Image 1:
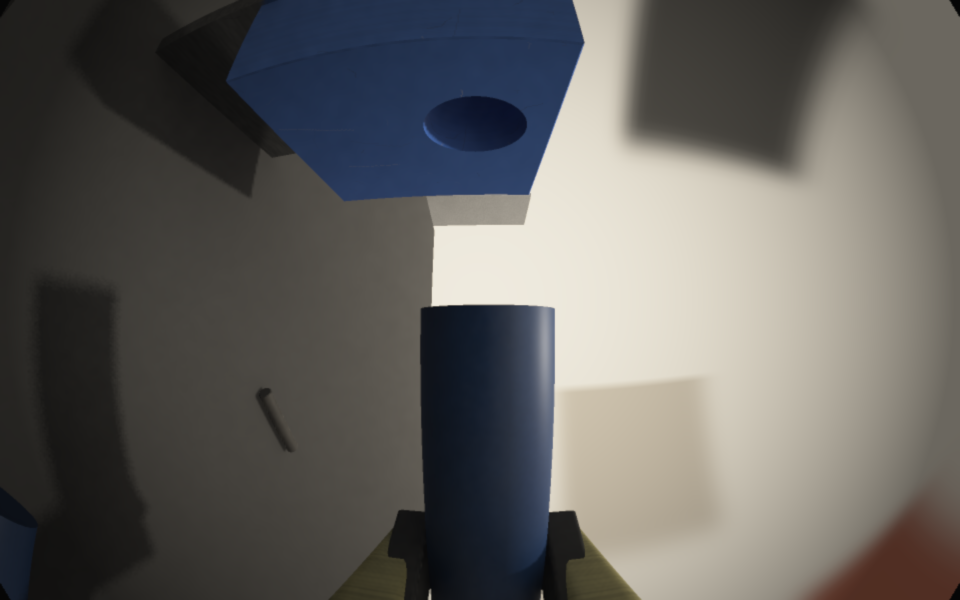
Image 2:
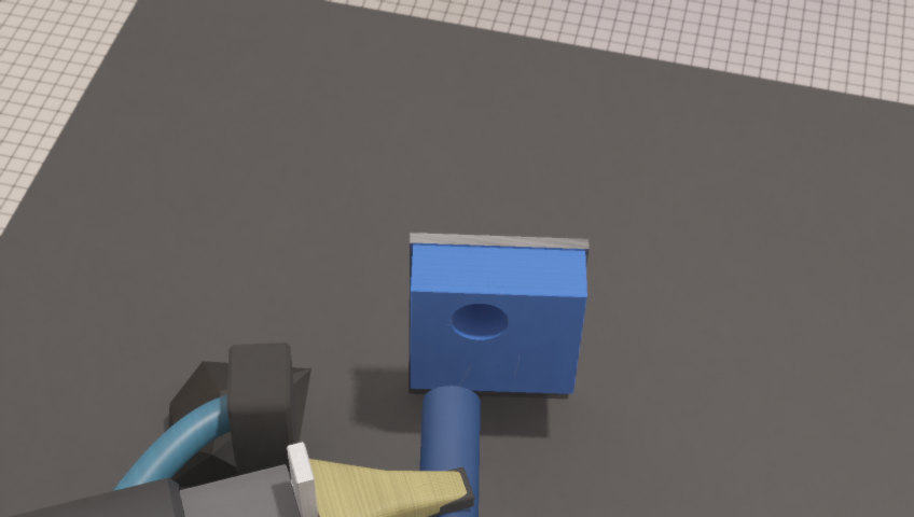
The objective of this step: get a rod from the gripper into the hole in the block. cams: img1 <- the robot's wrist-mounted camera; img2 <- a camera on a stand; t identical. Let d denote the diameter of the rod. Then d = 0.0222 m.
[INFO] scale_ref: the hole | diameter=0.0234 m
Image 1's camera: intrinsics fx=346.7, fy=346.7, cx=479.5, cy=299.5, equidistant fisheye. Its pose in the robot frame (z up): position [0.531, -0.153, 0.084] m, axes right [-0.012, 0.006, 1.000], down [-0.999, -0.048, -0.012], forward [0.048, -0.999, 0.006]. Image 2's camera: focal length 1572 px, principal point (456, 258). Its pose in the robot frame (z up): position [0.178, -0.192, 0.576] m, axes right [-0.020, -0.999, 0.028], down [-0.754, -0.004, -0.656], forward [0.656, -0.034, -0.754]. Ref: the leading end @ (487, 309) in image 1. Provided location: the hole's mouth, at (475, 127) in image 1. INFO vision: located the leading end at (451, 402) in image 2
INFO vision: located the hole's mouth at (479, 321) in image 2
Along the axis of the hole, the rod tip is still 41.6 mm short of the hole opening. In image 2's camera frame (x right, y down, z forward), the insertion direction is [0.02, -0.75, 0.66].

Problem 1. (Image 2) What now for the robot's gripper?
Shift the rod 10.4 mm right and 2.0 mm farther from the camera. Then slide it straight in.
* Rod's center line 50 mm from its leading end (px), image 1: (486, 566)
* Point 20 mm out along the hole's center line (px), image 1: (476, 207)
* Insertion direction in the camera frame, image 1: [-0.01, -1.00, 0.09]
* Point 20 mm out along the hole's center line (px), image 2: (479, 361)
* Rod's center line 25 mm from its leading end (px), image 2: (449, 457)
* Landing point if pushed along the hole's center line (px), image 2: (453, 318)
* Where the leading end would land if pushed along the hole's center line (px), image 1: (483, 99)
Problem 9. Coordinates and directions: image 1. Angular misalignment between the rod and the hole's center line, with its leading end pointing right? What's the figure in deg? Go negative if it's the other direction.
1
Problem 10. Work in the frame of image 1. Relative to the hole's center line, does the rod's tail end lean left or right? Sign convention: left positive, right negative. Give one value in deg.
1
